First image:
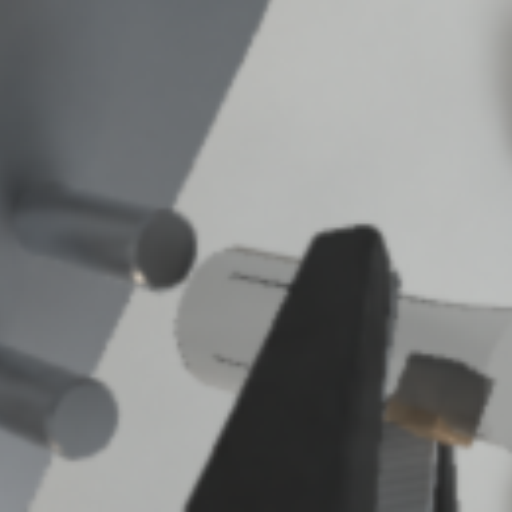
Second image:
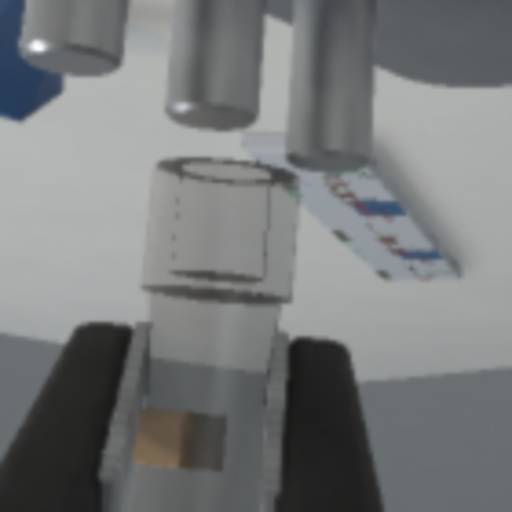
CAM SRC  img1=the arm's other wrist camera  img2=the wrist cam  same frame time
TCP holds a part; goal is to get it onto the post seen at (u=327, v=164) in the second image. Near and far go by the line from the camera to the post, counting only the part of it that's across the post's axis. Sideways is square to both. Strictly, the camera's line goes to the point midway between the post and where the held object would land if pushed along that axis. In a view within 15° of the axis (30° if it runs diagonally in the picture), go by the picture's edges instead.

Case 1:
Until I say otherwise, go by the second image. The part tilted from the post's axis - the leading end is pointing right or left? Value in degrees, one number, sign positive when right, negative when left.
+1

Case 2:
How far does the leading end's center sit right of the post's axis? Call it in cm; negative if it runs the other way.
-0.90

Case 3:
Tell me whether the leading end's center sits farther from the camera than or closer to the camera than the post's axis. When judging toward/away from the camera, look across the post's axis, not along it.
farther

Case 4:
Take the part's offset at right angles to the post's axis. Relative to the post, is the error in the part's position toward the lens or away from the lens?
Away from the lens
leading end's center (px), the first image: [231, 318]
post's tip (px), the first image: [166, 251]
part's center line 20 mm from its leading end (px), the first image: [400, 355]
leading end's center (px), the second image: [226, 171]
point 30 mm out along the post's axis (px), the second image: [309, 491]
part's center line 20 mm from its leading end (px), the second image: [207, 383]
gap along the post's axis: 0.04 cm
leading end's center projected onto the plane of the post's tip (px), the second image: [227, 167]
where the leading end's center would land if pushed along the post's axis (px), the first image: [228, 317]

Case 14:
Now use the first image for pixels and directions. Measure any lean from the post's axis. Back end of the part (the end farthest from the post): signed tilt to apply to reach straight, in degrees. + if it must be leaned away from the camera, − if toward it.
-2°

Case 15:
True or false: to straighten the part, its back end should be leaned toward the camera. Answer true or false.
true
